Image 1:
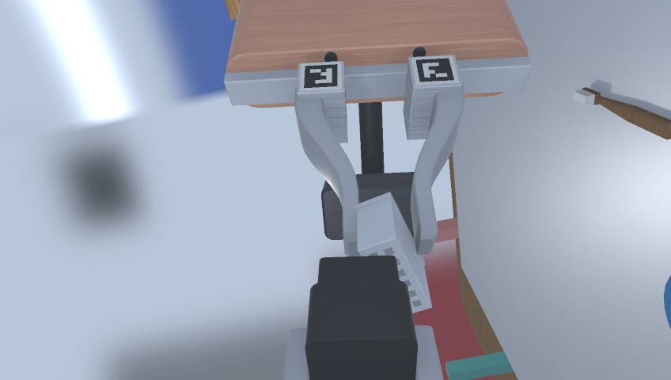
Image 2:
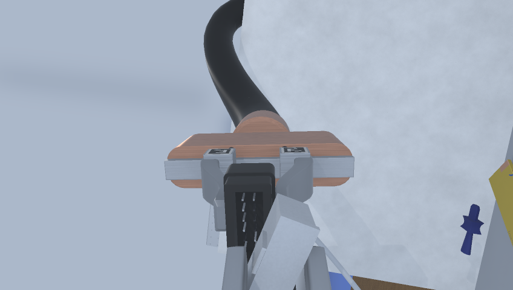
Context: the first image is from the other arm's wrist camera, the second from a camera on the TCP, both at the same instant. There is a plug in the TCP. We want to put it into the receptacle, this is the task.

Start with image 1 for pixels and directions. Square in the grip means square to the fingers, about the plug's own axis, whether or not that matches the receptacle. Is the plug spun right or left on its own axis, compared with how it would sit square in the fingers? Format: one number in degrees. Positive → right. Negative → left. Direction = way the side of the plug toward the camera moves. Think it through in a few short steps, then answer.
Across its leading end, its midline runs from [378, 286] to [415, 274]
Square in the fingers, that would run from [376, 281] to [416, 280]
So it's rolled about 23° left
Final answer: -23
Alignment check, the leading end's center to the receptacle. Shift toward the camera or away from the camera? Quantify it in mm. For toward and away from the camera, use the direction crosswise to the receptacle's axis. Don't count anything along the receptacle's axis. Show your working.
Image 1: leading end at [396, 280], receptacle at [359, 307]
Image 2: leading end at [276, 235], receptacle at [248, 227]
Let g be the gap along the axis, d the offset away from image 1's camera, and s the offset to the right in image 1
s ≈ 10.3 mm
In image 1 it looks 6.8 mm out along the axis: 0.75 g - 0.66 d + 0.04 s = 6.8
In image 2 it looks 1.0 mm out along the axis: 0.45 g - 0.89 d - 0.1 s = 1.0
Solving: g = 11.7 mm, d = 3.6 mm
Final answer: 3.6 mm toward
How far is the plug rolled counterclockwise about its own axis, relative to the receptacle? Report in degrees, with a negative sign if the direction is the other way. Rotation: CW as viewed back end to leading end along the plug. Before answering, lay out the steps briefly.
Across its leading end, its midline runs from [378, 286] to [415, 274]
Matched to the receptacle, that would run from [376, 281] to [416, 280]
So it's rolled about 23° clockwise
Final answer: -23
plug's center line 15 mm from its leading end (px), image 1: [392, 246]
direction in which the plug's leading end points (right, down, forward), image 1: [-0.04, 0.54, -0.84]
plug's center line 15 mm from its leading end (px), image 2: [278, 258]
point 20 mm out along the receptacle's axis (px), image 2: [244, 255]
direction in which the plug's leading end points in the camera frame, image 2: [0.02, -0.19, 0.98]
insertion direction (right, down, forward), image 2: [0.05, -0.22, 0.97]
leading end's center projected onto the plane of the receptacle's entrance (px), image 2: [276, 220]
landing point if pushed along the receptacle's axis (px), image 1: [401, 314]
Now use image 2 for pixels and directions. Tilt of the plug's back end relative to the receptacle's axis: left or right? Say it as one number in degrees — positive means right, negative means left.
1
